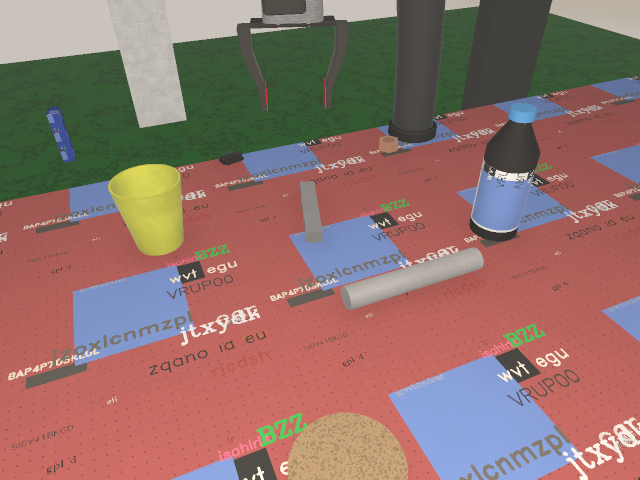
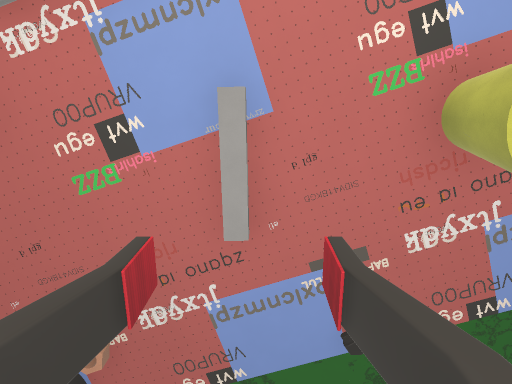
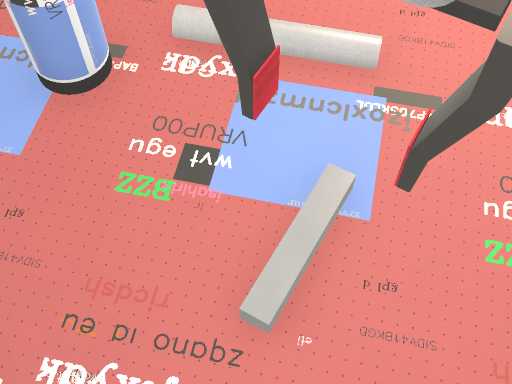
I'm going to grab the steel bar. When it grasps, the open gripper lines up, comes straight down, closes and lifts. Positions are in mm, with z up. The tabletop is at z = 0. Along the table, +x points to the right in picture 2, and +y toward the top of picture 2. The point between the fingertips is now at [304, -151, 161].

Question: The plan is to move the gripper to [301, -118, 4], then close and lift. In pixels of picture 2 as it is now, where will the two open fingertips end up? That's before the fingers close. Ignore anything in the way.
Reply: [205, 144] and [288, 143]

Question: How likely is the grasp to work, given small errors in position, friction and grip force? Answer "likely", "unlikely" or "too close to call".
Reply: likely

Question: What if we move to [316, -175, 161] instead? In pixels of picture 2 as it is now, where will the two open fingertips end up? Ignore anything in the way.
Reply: [187, 310] and [348, 311]

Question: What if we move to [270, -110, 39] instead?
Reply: [157, 138] and [251, 137]

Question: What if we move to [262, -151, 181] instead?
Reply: [26, 284] and [218, 284]

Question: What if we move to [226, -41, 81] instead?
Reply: [52, 27] and [174, 25]
